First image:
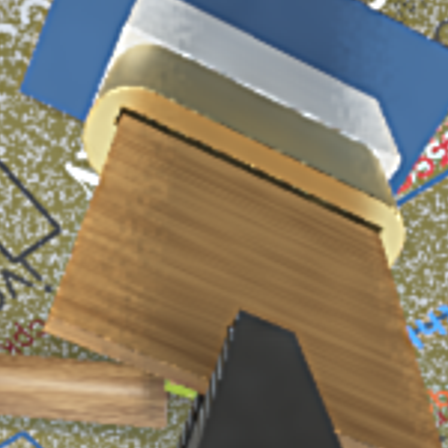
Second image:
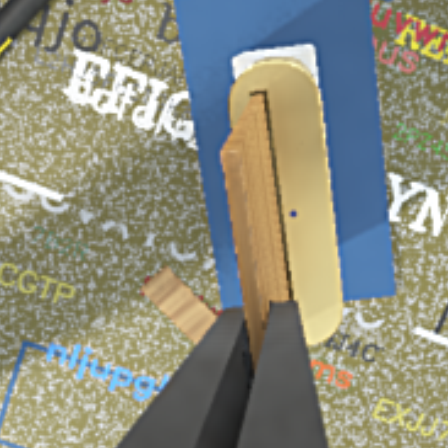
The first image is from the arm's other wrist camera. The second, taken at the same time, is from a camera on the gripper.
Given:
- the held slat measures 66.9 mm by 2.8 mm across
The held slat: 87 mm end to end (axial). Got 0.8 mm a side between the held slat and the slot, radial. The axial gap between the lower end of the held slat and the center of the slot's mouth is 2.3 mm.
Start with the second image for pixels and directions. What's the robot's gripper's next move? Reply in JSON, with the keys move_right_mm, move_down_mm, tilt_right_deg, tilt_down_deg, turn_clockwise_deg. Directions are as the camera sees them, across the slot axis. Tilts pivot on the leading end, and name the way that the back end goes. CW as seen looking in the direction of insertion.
{"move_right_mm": 0.1, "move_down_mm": 0.0, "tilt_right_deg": 0, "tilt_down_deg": 0, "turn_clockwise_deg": 0}
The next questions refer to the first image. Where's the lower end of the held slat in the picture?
[253, 181]
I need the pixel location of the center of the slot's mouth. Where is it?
[253, 177]
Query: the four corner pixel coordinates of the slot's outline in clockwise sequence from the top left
[121, 106], [383, 229], [373, 243], [114, 123]
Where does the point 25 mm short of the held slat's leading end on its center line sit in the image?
[254, 228]
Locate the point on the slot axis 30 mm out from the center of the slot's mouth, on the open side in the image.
[254, 233]
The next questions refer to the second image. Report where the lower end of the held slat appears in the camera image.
[273, 217]
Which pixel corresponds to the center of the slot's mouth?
[274, 215]
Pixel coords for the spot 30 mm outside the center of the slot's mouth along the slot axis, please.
[270, 247]
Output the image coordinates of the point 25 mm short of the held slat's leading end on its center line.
[271, 244]
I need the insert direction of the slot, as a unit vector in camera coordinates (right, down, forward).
[0.00, -0.27, 0.96]
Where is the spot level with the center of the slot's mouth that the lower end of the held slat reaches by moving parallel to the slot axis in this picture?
[273, 215]
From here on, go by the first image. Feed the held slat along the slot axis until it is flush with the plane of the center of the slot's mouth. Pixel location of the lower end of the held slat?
[253, 177]
